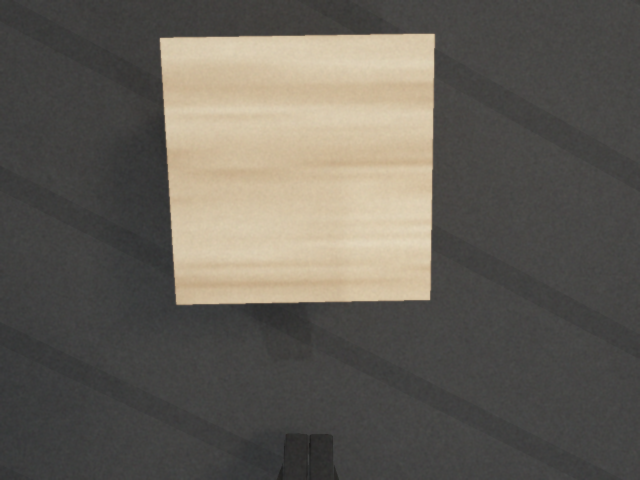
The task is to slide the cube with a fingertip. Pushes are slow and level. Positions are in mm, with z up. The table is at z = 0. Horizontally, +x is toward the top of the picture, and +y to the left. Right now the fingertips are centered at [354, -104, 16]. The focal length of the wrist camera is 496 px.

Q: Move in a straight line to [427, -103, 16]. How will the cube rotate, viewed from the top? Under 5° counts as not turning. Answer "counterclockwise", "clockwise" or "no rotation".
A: no rotation
